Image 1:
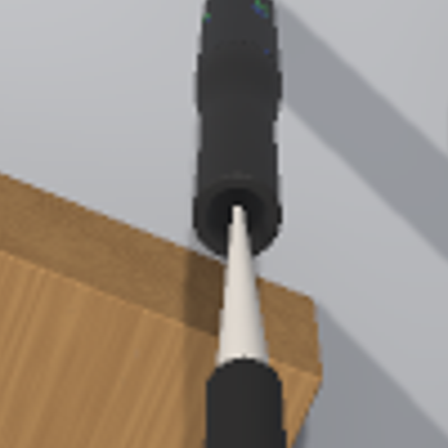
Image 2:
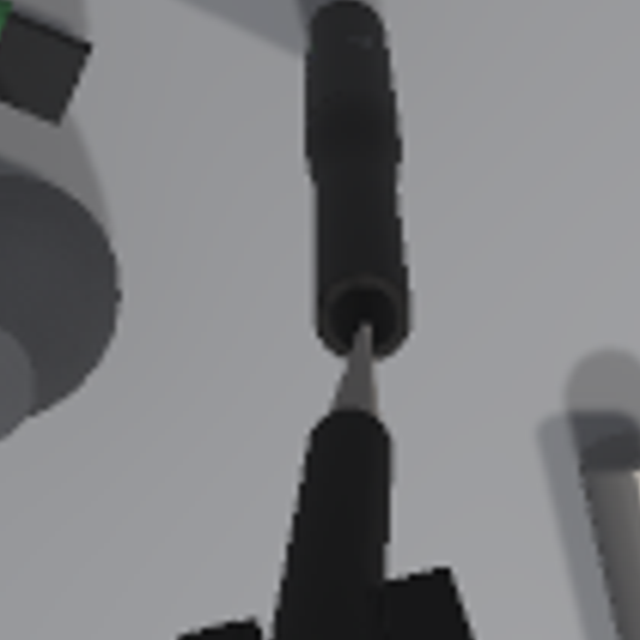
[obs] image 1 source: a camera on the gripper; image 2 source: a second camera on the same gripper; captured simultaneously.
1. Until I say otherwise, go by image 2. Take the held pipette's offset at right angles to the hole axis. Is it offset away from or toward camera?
Away

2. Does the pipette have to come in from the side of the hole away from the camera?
Yes

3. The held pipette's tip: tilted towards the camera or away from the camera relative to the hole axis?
Away

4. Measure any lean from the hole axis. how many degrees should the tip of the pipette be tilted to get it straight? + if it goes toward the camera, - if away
+7°

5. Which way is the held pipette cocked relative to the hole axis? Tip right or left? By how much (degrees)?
Right, 2 deg

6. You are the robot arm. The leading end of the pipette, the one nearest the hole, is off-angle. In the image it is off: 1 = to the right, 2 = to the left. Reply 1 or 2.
1

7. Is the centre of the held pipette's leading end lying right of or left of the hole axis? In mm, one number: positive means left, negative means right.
0

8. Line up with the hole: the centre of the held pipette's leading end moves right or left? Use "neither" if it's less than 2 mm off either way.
neither

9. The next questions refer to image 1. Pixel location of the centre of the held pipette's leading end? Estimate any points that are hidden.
[238, 209]

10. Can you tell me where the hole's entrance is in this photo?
[236, 217]

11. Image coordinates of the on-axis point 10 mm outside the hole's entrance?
[236, 238]

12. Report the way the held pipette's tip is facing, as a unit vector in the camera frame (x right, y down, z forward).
[-0.01, -0.38, 0.92]

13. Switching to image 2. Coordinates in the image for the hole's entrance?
[363, 318]

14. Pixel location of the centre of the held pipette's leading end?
[365, 328]

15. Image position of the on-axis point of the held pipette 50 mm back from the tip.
[351, 441]

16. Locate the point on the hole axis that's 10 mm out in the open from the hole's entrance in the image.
[365, 346]

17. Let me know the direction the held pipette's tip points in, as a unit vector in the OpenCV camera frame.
[0.05, -0.15, 0.99]

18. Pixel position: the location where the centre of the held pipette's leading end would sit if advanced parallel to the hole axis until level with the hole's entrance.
[365, 327]

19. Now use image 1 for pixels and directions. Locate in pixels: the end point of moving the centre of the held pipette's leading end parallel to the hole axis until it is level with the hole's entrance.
[238, 209]

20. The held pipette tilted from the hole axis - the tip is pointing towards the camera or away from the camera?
Towards
